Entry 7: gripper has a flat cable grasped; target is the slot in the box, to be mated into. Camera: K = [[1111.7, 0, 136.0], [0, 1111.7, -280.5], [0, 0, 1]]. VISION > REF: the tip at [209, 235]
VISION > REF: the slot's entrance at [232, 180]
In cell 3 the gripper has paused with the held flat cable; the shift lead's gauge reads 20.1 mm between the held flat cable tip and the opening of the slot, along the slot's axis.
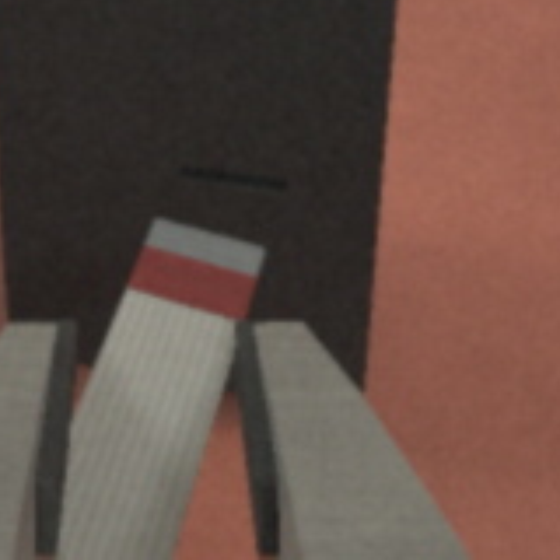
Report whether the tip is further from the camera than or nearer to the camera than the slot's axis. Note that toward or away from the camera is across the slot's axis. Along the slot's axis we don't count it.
Nearer
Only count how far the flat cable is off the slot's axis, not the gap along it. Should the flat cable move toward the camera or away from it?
away
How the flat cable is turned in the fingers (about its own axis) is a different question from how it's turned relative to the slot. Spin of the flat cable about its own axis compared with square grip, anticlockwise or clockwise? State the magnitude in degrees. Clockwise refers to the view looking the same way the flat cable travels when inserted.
Anticlockwise, 1 degree
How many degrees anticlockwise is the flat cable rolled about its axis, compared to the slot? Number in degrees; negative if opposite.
0
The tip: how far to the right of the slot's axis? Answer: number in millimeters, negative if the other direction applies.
-1.7
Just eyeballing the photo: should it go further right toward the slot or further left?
It should go further right.
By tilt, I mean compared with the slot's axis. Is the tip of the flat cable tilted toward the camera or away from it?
toward
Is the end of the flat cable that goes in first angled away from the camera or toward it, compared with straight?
toward
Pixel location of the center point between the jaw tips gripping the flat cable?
[155, 350]
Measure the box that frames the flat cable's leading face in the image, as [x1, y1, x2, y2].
[156, 217, 264, 254]
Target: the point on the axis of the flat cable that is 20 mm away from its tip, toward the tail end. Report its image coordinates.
[154, 389]
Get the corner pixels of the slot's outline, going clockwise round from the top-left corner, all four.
[181, 167], [285, 181], [284, 192], [181, 178]
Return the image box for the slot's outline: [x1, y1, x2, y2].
[181, 167, 285, 192]
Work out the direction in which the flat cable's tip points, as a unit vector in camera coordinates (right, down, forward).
[0.34, -0.41, 0.85]
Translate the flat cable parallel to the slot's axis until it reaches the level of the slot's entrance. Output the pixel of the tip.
[229, 121]
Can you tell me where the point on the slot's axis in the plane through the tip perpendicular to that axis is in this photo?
[213, 299]
